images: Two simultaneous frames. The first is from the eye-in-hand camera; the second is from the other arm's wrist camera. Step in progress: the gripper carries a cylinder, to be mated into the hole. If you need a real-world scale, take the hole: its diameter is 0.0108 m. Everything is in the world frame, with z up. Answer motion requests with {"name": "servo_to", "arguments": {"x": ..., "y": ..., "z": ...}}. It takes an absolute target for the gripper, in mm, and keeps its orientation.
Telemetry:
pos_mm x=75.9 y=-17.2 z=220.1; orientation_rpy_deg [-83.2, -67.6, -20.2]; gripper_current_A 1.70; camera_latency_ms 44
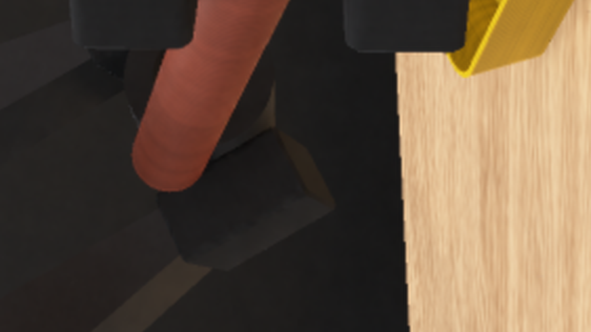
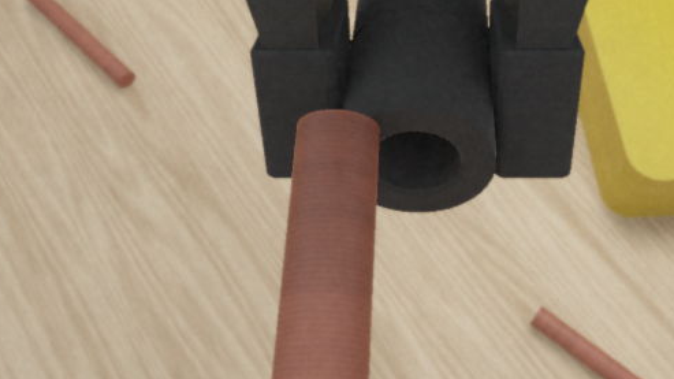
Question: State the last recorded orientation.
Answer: [-83.2, -67.6, -20.2]
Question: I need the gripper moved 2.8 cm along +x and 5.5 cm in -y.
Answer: {"name": "servo_to", "arguments": {"x": 103.9, "y": -72.2, "z": 220.1}}
